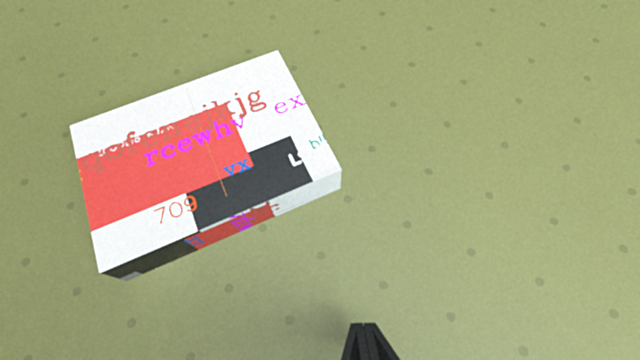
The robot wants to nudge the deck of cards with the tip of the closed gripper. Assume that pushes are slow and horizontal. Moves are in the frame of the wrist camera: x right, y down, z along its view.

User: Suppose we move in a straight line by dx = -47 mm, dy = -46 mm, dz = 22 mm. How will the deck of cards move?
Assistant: It slides along with almost no turn.
